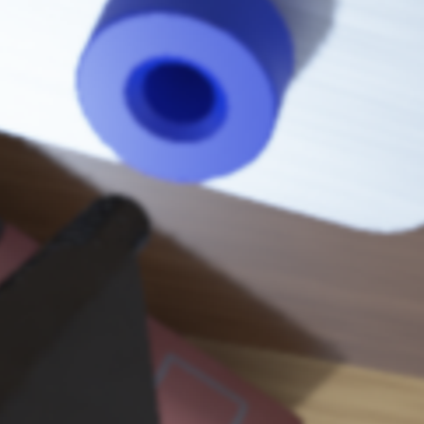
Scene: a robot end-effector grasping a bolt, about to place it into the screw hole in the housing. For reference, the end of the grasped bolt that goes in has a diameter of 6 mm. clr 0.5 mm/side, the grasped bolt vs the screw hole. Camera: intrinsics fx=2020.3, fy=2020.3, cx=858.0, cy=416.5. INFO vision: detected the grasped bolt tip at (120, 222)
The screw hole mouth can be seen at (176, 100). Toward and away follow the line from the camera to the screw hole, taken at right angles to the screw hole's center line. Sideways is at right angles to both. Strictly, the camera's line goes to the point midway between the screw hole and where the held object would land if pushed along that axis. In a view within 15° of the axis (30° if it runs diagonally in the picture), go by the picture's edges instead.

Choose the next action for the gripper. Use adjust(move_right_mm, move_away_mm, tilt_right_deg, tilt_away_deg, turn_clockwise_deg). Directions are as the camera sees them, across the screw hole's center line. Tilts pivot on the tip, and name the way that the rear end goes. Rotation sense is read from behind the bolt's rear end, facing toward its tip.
adjust(0.6, 0.4, 11, 11, 0)
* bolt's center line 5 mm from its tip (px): (100, 241)
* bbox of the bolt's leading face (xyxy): [87, 191, 153, 253]
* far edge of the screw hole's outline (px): (165, 128)
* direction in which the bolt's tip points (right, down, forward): [0.01, -0.41, 0.91]
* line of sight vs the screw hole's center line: 33°
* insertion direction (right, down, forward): [-0.06, -0.63, 0.78]
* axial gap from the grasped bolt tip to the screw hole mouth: 22.4 mm
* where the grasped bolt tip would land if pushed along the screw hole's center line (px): (171, 95)
